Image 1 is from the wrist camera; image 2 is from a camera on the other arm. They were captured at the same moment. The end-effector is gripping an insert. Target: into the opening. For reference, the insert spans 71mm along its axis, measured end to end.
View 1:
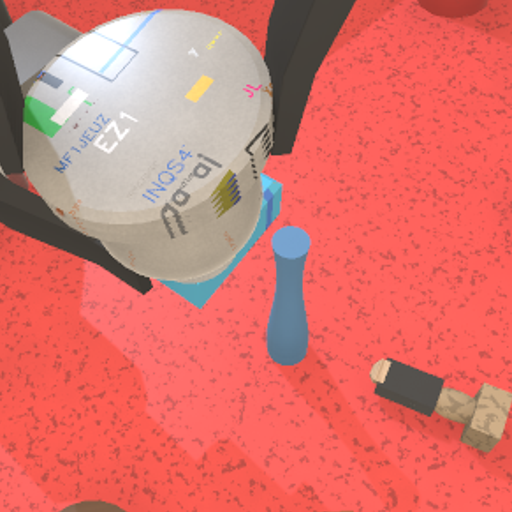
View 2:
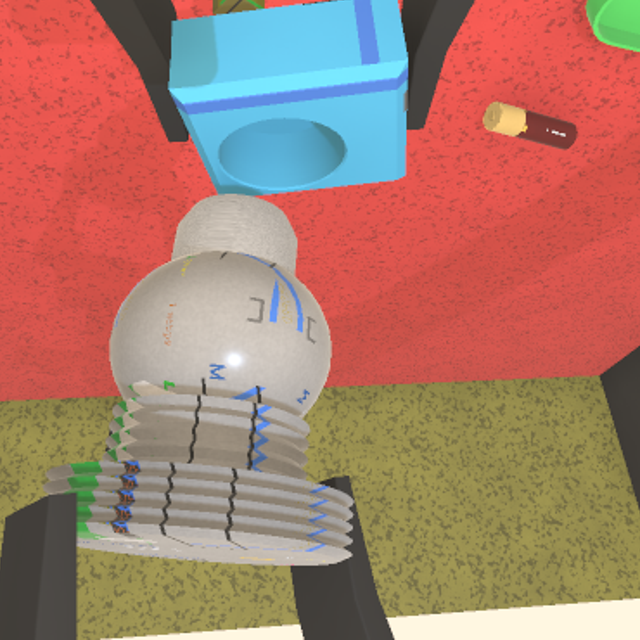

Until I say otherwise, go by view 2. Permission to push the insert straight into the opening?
Not yet. Tilt the insert's back end 7.5 degrees to the right and 2.4 degrees further from the camera, pivoting on its leading end. Shift the insert 10 mm to the right and 15 mm nearer to the camera. Then slide it straight in.
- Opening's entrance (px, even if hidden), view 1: [187, 211]
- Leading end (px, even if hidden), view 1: [195, 247]
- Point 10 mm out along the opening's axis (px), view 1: [185, 194]
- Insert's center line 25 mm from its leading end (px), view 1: [179, 207]
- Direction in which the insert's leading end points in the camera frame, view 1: [0.24, 0.45, 0.86]
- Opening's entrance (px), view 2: [282, 157]
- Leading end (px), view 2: [240, 220]
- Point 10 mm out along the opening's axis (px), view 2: [284, 195]
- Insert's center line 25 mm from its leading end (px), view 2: [226, 318]
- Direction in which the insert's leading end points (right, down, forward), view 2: [0.06, -0.85, 0.53]
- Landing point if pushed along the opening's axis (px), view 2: [239, 192]
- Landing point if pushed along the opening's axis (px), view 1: [197, 259]
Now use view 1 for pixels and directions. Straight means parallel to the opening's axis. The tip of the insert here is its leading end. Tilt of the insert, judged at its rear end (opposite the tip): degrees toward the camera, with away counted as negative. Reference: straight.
2.7°
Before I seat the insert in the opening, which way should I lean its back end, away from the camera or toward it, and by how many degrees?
Away from the camera, by 2.7 degrees.
